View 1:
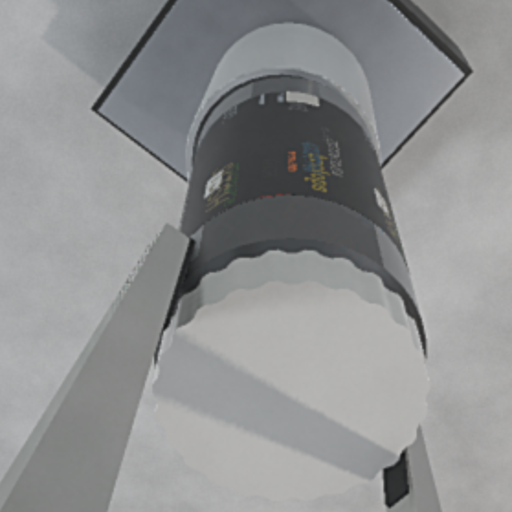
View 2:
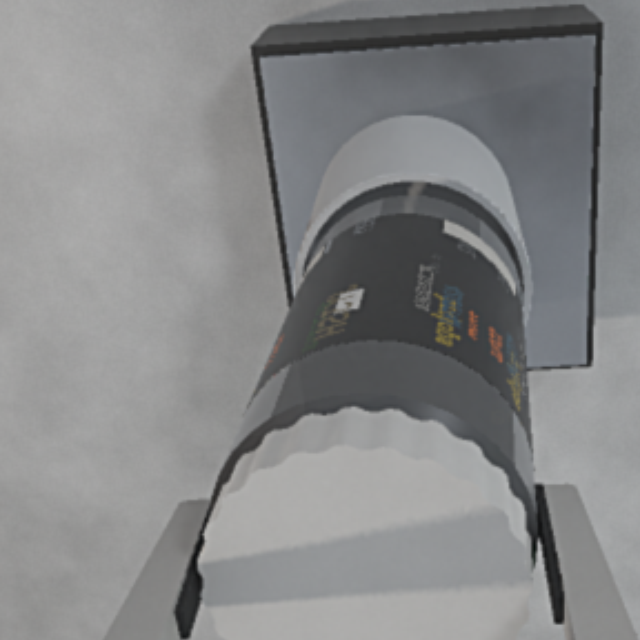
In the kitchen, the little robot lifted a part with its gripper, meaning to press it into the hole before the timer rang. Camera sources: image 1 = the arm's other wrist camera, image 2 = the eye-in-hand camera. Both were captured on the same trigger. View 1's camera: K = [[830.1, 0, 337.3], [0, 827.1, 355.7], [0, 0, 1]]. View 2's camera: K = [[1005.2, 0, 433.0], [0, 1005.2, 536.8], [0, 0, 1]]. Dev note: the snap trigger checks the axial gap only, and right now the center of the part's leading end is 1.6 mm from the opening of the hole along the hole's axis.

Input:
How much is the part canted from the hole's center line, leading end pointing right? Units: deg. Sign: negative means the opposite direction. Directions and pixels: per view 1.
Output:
-3
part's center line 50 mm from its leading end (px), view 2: (398,388)
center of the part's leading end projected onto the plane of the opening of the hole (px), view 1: (286,163)
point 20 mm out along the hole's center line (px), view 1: (280,190)
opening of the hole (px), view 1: (283,167)
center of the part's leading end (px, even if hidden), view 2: (413,303)
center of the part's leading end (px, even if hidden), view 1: (286,165)
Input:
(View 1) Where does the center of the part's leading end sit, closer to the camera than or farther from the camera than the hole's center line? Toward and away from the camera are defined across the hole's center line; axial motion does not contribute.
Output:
closer
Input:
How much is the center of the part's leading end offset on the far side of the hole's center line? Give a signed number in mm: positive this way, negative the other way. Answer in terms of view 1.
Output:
-1
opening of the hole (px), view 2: (413,294)
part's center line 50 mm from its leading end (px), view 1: (288,235)
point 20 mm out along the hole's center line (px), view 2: (412,324)
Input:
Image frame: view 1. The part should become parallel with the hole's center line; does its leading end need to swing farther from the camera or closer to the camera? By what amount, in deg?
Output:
farther, 1°
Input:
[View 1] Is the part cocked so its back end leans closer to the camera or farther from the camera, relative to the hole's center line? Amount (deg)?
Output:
farther, 1°
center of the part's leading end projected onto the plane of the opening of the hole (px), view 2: (413,300)
